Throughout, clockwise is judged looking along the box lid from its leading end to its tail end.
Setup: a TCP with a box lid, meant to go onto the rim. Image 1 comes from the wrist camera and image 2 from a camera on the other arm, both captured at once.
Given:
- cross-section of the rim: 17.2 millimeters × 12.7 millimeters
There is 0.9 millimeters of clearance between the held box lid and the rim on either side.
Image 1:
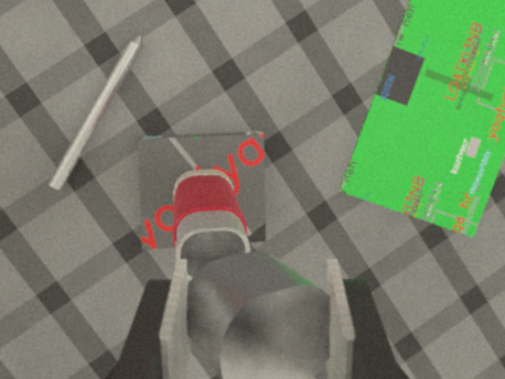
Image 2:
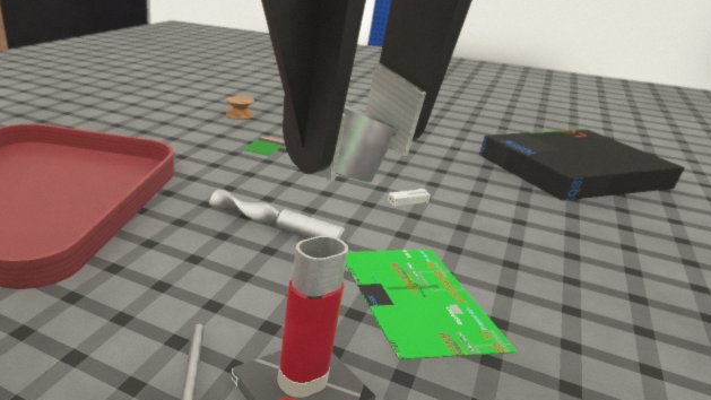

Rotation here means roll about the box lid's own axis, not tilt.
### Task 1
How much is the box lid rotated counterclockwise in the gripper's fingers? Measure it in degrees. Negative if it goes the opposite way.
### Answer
0
